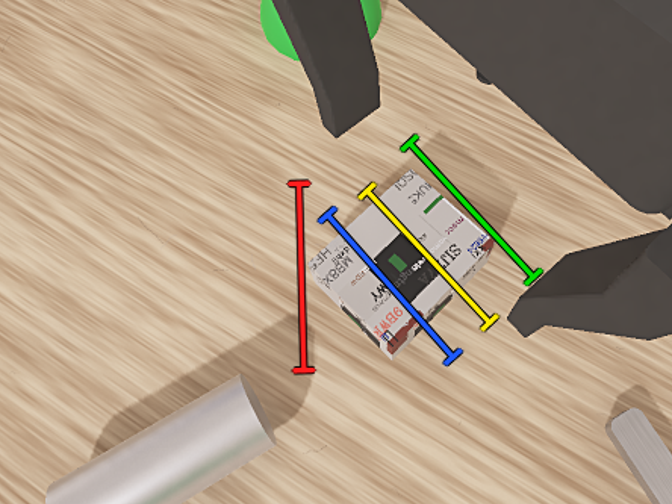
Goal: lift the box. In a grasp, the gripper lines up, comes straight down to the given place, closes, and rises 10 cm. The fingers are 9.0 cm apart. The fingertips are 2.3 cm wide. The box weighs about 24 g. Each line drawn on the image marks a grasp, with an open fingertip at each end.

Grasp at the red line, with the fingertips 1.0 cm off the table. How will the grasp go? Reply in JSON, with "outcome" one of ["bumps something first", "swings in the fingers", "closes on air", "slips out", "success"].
{"outcome": "slips out"}
